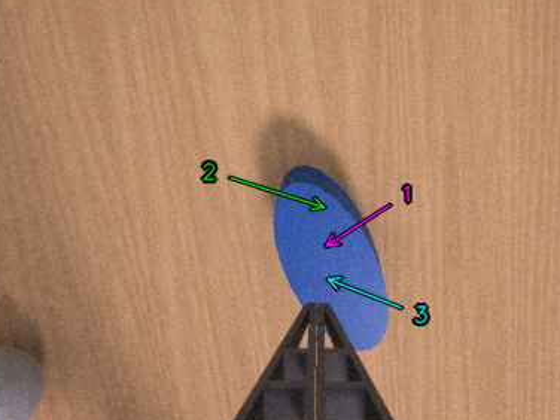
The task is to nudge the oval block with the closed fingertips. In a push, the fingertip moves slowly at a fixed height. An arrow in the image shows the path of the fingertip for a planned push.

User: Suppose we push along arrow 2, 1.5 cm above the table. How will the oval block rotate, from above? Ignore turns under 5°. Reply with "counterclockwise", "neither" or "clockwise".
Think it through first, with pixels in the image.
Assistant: The push goes from [229, 177] to [324, 207].
In the image, it goes mostly right.
The center of mass is at [332, 257]. Projected to the push's height, it's at [331, 253].
The push's line passes above the center of mass.
Pushing right, above the center of mass, turns it clockwise.
Answer: clockwise
